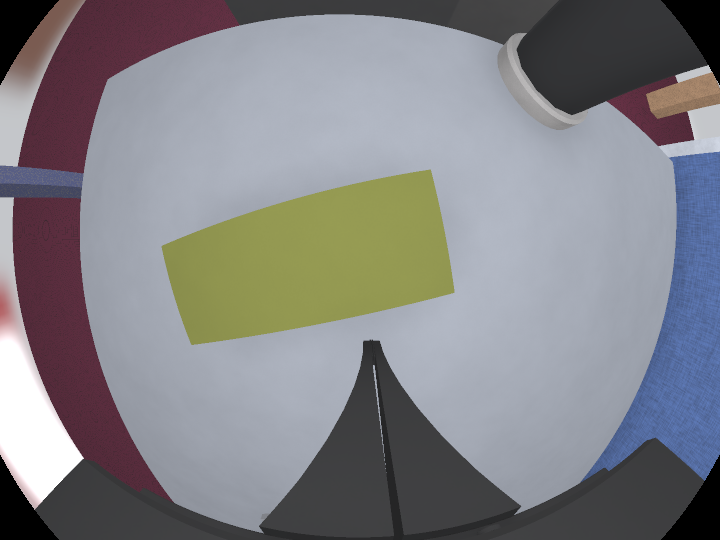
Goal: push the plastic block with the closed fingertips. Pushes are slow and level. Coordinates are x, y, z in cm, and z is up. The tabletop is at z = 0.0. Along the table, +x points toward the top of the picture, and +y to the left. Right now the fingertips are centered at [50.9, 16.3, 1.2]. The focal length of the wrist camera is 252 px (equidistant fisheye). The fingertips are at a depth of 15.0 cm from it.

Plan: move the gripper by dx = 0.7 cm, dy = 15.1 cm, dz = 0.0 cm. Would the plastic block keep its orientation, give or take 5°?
Yes.
